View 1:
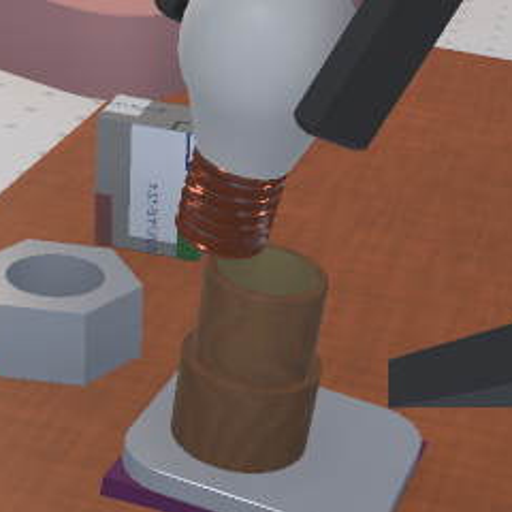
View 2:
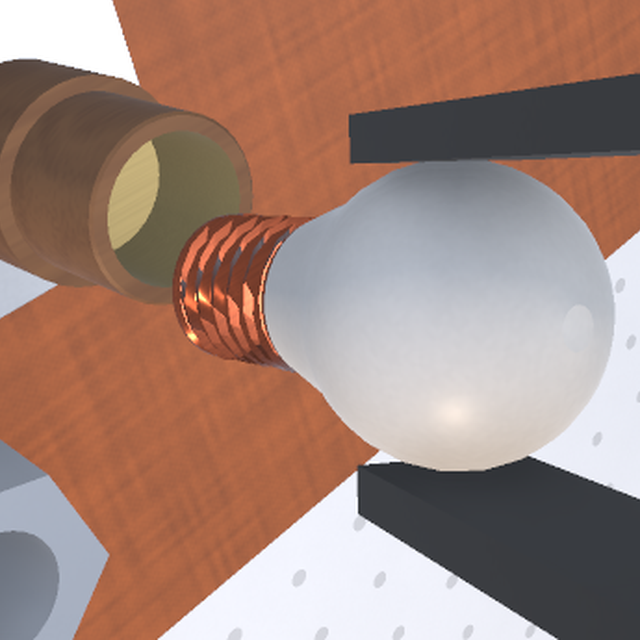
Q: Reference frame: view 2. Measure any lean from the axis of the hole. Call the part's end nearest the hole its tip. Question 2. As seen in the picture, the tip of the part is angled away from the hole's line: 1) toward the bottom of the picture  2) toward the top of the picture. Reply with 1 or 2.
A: 1
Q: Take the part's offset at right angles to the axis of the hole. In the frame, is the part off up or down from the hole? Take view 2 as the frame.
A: down
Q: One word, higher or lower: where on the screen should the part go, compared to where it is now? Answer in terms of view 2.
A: higher
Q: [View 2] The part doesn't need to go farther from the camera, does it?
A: No, it doesn't.
